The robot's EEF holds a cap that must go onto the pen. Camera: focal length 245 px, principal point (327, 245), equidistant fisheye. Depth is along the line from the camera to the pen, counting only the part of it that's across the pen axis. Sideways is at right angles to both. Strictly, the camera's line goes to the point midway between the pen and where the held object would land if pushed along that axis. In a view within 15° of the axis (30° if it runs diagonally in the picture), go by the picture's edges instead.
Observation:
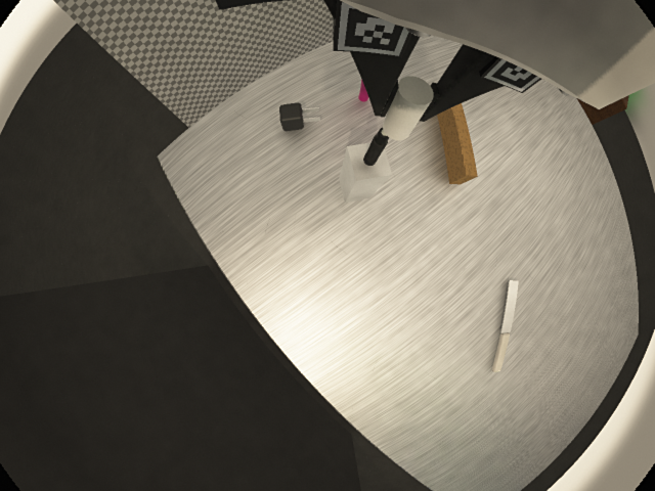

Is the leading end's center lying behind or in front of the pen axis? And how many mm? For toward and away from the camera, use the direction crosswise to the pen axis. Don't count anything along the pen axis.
in front, 11 mm
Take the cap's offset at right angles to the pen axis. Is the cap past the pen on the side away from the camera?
No
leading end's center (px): (396, 128)
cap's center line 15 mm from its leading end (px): (405, 111)
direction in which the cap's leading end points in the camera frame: [0.03, 0.01, 1.00]
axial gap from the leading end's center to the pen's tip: 20 mm
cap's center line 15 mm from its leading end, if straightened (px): (407, 111)
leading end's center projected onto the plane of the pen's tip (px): (385, 145)
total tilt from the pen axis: 3 deg
